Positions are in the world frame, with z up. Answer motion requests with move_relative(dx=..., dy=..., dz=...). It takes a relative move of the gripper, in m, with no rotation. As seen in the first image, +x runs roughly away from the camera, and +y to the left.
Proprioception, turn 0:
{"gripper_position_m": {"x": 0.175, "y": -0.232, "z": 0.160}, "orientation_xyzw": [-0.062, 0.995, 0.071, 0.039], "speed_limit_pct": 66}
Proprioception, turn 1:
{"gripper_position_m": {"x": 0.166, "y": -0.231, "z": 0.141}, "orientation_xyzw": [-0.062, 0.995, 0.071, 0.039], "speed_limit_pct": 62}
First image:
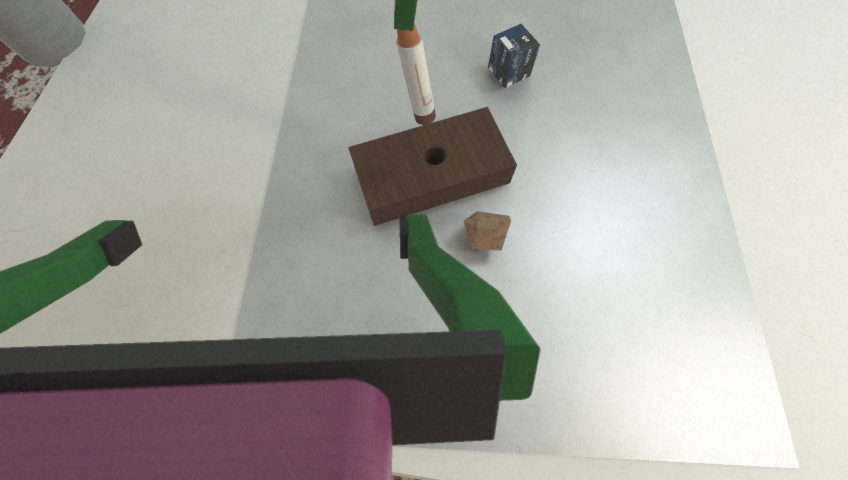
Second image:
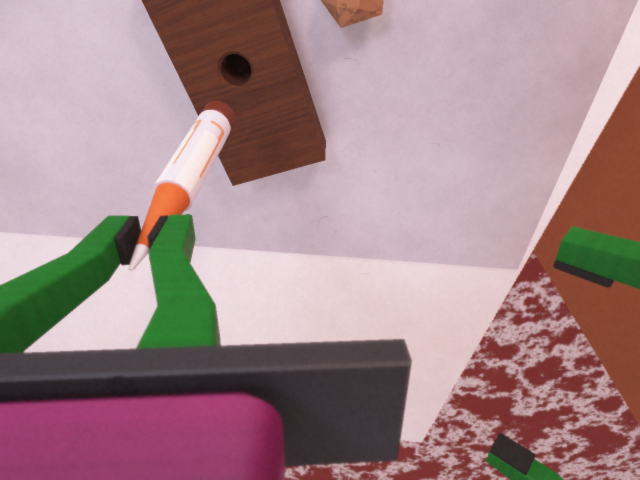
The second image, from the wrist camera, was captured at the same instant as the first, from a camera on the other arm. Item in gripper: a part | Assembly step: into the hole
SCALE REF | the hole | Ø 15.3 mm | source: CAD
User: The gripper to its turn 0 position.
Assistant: move_relative(dx=0.009, dy=-0.001, dz=0.019)
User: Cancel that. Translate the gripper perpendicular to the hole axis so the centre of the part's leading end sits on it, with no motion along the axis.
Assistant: move_relative(dx=0.002, dy=-0.006, dz=0.000)
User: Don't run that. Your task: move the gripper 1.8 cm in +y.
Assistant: move_relative(dx=0.000, dy=0.018, dz=0.000)
